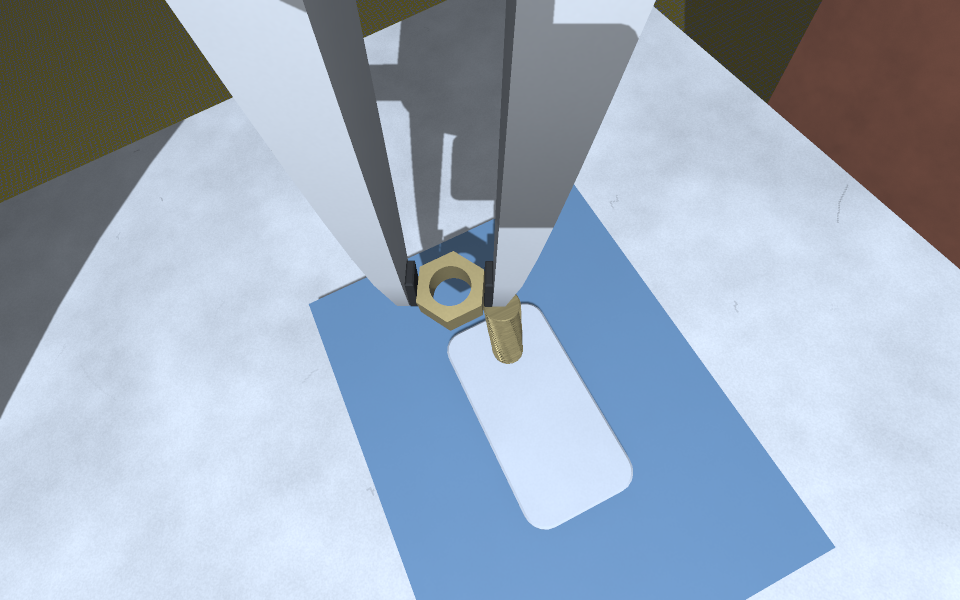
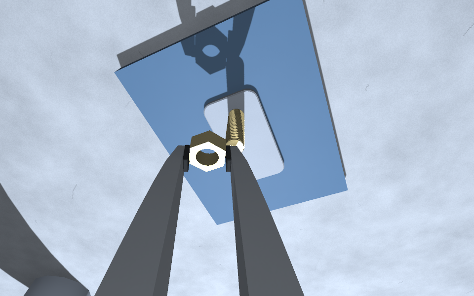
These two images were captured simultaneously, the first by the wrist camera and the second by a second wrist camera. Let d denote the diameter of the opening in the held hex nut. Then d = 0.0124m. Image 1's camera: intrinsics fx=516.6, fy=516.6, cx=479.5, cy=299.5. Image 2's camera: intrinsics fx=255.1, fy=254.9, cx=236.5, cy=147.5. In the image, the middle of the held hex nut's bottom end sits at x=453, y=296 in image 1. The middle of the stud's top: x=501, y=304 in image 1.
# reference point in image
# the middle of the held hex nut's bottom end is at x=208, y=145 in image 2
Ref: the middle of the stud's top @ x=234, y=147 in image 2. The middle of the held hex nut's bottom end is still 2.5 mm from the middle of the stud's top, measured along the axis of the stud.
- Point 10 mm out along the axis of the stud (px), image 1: x=499, y=290
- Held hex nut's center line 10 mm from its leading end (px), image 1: x=450, y=286
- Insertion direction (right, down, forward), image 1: [0.09, 0.42, 0.90]
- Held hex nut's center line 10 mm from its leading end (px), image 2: x=207, y=157
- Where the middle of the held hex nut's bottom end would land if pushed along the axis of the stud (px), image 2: x=209, y=143
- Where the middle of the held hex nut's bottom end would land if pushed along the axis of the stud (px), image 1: x=454, y=300

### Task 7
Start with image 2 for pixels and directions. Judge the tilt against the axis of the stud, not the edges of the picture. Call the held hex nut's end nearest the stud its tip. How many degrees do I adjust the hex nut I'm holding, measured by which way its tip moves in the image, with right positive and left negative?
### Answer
3°

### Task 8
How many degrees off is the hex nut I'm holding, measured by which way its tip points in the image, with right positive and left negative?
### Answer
-3°

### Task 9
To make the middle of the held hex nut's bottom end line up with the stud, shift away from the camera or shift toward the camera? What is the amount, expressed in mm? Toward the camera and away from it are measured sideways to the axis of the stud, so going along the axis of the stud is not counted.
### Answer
Away, 0.7 mm

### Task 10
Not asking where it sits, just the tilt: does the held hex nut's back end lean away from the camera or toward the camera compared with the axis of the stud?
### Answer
Away
